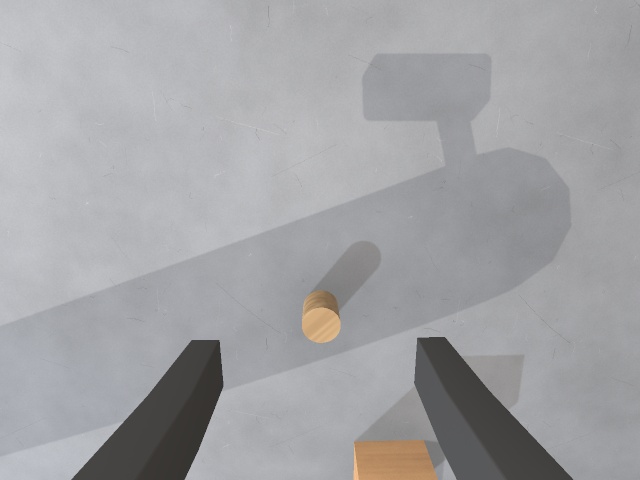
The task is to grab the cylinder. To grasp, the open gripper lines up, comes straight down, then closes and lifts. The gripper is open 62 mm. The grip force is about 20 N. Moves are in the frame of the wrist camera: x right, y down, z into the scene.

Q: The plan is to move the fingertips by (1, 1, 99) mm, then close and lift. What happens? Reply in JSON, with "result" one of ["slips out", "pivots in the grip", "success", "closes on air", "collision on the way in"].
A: {"result": "success"}

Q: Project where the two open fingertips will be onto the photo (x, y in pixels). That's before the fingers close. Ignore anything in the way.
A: (269, 307) and (373, 306)

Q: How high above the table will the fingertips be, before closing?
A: 13 mm

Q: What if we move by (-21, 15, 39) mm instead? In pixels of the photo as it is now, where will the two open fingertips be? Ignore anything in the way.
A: (196, 367) and (341, 365)

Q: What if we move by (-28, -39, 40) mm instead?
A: (181, 240) and (325, 239)

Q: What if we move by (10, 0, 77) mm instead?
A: (279, 313) and (394, 312)

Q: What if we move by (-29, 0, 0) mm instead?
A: (130, 363) and (324, 361)

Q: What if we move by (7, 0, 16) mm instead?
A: (254, 347) and (423, 345)

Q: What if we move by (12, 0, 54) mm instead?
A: (278, 323) and (409, 322)
